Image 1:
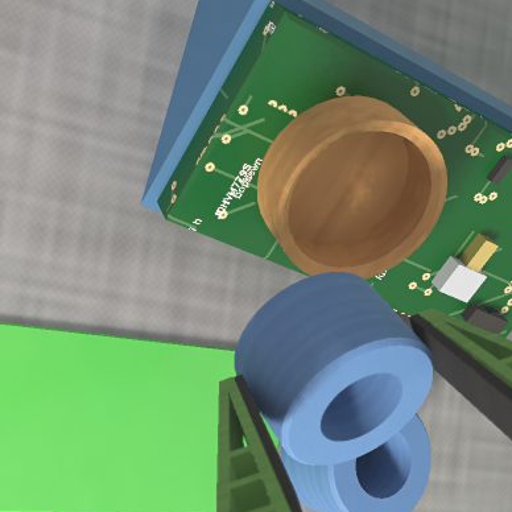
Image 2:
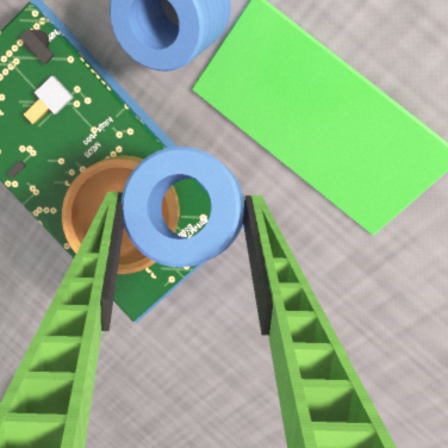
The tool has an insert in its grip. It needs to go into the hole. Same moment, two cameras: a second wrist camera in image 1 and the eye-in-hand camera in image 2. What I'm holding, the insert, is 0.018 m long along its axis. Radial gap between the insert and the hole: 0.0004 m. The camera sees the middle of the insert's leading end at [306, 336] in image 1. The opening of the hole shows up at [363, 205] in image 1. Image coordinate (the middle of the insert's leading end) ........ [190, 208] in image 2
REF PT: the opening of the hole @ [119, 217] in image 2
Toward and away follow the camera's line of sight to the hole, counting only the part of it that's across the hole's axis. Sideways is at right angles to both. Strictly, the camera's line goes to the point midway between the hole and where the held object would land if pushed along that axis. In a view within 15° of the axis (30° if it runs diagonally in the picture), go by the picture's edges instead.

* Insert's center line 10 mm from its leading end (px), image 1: [335, 374]
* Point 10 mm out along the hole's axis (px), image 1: [384, 230]
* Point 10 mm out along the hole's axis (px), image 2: [114, 223]
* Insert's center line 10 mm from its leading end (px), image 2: [184, 207]
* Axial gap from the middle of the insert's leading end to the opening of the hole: 22 mm
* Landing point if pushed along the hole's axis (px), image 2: [191, 196]
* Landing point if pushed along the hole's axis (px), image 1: [267, 273]

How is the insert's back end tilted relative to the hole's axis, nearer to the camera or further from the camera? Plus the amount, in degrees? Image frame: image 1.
12° further

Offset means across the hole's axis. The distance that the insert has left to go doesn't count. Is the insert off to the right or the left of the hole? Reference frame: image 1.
It's off to the left.

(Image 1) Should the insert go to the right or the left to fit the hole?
It should go to the right.

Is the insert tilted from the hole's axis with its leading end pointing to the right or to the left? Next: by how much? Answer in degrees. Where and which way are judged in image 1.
4° left

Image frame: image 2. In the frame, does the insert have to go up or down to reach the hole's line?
It has to go down in the frame.

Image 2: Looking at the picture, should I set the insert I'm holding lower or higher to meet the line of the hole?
lower
